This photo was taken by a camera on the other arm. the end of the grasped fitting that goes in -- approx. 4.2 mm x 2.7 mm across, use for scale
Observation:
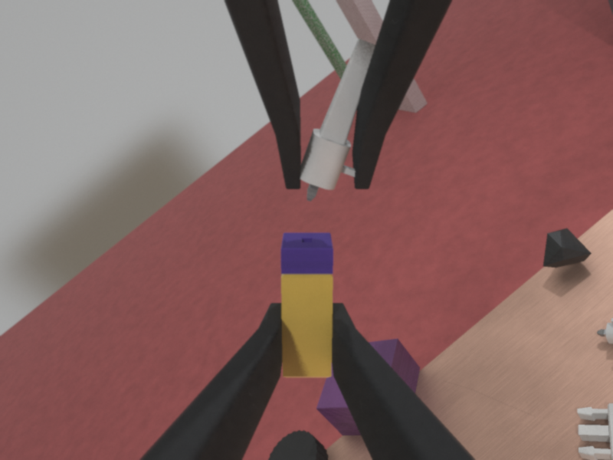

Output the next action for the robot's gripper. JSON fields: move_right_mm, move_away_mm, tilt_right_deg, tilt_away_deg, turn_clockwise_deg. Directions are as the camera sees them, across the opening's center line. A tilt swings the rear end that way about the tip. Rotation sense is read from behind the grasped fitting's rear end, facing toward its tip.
{"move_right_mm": -0.5, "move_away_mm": -4.6, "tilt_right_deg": -19, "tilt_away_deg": 7, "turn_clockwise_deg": 0}
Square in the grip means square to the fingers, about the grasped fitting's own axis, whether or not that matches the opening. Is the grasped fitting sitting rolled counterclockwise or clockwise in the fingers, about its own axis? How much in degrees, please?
Unclear from this view: probably between 18° clockwise and 17° counterclockwise. I'd look again from closer, or from another side.
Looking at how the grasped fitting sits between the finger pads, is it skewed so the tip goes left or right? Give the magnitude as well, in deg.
Left, 19°
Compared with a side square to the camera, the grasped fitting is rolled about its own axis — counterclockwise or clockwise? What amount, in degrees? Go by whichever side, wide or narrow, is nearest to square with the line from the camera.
Unclear from this view: probably between 6° clockwise and 28° counterclockwise. A closer look or another angle would help.
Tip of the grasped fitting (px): [308, 199]
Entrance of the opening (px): [307, 239]
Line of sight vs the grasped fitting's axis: 71°
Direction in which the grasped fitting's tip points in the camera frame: [-0.33, 0.87, 0.37]
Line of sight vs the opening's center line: 73°
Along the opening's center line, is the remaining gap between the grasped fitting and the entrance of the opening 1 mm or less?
No
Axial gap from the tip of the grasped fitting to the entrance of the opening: 11.3 mm
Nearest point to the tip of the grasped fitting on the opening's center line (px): [307, 203]
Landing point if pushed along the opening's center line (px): [308, 235]
